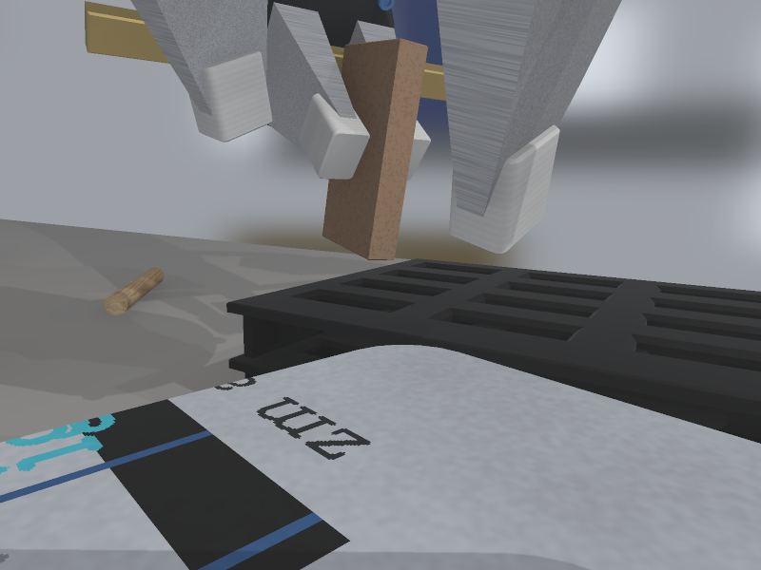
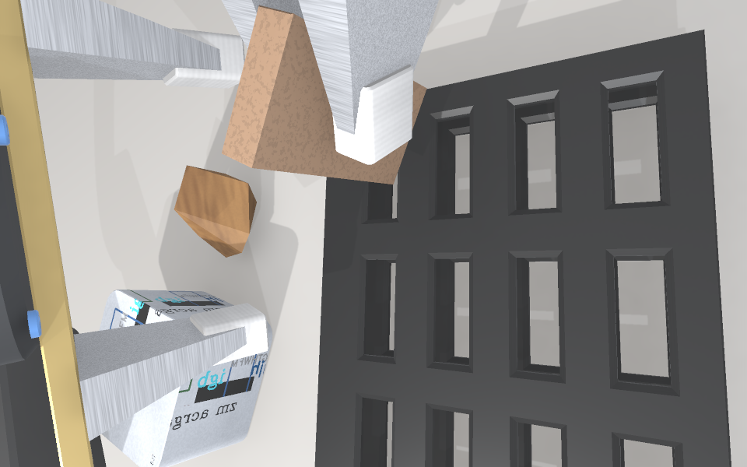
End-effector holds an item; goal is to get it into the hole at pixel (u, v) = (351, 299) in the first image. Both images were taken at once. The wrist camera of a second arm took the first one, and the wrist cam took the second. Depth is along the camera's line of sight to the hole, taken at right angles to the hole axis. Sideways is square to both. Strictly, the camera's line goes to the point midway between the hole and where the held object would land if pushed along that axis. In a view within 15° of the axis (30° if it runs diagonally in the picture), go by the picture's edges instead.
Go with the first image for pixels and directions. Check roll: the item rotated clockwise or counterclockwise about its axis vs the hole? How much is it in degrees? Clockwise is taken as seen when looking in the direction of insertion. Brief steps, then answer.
Across its tip, its midline runs from [343, 247] to [368, 247]
Matched to the hole, that would run from [347, 249] to [364, 246]
So it's rolled about 25° clockwise
=> clockwise, 25°

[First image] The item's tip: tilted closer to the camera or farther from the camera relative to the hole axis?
farther

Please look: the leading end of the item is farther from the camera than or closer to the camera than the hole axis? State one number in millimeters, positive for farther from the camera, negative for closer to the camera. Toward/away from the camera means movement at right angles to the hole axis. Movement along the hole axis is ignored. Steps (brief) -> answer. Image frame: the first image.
The first image: tip at [356, 247], hole at [351, 299]
The second image: tip at [397, 133], hole at [380, 172]
Let g be the gap along the axis, d the offset away from the first image's camera, and s the offset to the right in the first image
s ≈ 1.2 mm
In the first image it looks 14.8 mm out along the axis: 0.98 g + 0.21 d = 14.8
In the second image it looks -11.5 mm across the axis (down is positive): -0.88 d + 0.47 s = -11.5
Solving: g = 12.2 mm, d = 13.7 mm
=> +13.7

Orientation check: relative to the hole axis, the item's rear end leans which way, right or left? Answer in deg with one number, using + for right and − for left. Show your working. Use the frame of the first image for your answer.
Tip at [356, 247]
50 mm back along its center line: [381, 61]
If it were straight, that would be at [357, 62]
The difference has a component of 23.6 px right
At about 3.79 px/mm, that's 23.6 / 3.79 = 6.2 mm
Its rear end leans asin(6.2 / 50) = 7° that way, so its tip points left
=> +7

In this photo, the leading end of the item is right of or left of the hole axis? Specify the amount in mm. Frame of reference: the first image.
right, 1.2 mm

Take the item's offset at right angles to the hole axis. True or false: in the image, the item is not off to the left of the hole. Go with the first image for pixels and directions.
True
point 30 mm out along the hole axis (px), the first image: [352, 184]
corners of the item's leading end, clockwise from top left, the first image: [322, 236], [346, 237], [394, 260], [368, 260]
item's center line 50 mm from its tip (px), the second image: [269, 92]
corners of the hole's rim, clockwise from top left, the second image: [367, 129], [396, 124], [394, 217], [365, 219]
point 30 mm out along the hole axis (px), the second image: [322, 144]
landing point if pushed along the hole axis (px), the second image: [416, 145]
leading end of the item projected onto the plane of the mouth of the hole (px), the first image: [355, 289]
